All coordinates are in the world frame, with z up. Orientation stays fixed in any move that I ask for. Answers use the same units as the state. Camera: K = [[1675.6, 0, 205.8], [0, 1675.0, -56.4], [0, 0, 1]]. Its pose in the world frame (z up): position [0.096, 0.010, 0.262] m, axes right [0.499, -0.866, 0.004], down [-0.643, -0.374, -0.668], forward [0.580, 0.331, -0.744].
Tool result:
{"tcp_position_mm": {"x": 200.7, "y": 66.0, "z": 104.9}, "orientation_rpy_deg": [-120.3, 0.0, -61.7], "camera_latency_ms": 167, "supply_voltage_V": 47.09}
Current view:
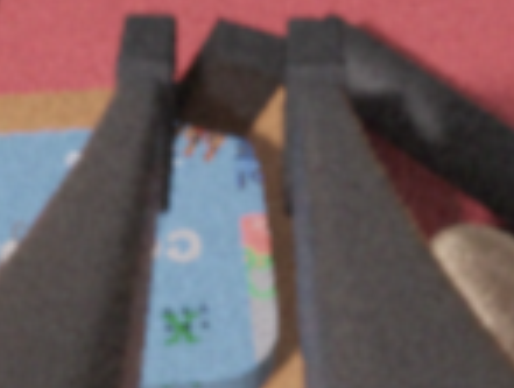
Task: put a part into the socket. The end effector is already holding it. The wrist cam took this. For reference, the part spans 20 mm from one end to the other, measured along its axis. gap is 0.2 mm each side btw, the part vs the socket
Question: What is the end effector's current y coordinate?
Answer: 66.0 mm
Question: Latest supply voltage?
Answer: 47.09 V
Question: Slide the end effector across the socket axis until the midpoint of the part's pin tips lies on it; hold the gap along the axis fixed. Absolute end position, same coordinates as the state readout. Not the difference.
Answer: {"x": 201.2, "y": 66.4, "z": 104.9}
